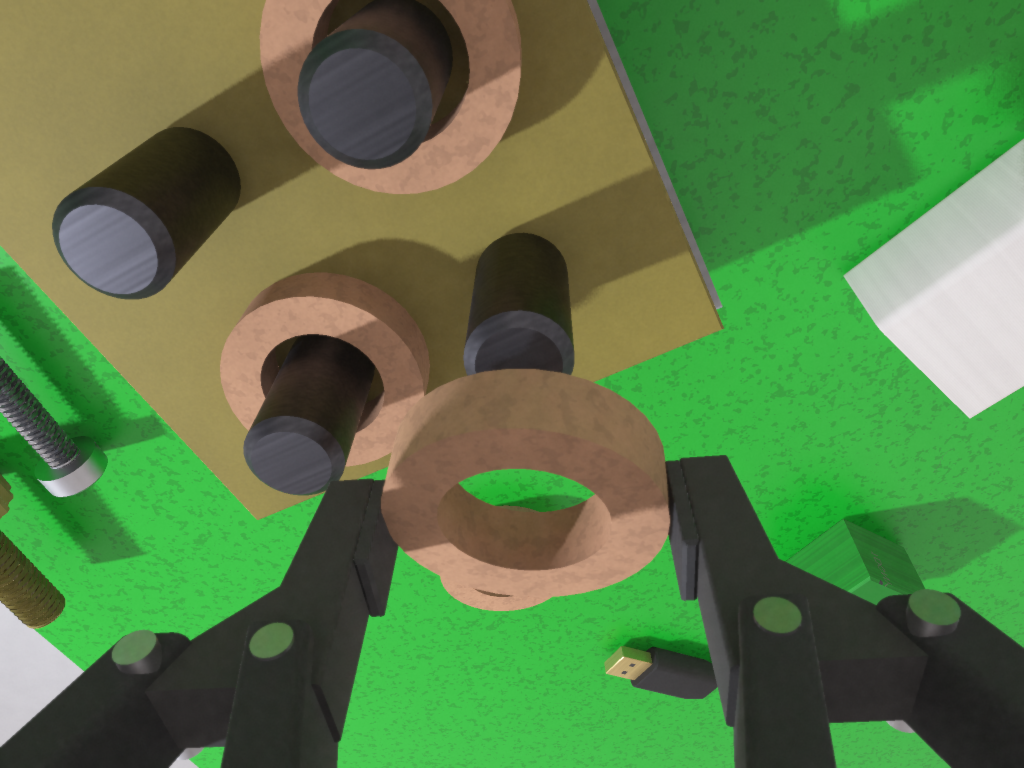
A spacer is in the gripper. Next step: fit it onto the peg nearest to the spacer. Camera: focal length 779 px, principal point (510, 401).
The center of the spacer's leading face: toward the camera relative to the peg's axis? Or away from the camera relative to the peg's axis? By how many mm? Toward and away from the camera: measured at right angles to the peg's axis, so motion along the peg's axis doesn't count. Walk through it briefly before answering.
Leading end at (528, 464), peg at (518, 366)
Gap along the axis ≈ 12.3 mm
Pushed straight on, it lands at (528, 413)
Its miss has a component of 46.6 px away from the camera
Scale that way ≈ 5.57 px/mm
Offset = 46.6 / 5.57 = 8.4 mm
Final answer: Away, 8.4 mm
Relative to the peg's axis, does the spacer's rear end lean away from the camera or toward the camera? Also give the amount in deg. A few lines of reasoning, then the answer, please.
If it were straight, the spacer would be seen about 39° from end-on
It's seen about 51° from end-on
Its rear end leans 51 - 39 = 12° away from the camera, so its leading end points toward the camera
Final answer: Away, 12°
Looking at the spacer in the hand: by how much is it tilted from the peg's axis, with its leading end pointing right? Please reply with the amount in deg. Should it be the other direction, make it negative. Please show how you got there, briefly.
Leading end at (528, 464)
10 mm back along its center line: (523, 523)
If it were straight, that would be at (527, 512)
The difference has a component of 3.8 px left
At about 7.69 px/mm, that's 3.8 / 7.69 = 0.5 mm
Its rear end leans asin(0.5 / 10) = 3° that way, so its leading end points right
Final answer: +3
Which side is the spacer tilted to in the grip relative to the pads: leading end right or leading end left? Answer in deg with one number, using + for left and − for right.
-4
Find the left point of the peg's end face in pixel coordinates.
(474, 365)
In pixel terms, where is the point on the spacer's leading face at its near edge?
(529, 367)
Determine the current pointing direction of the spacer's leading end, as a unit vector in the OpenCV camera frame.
[0.08, -0.72, 0.69]
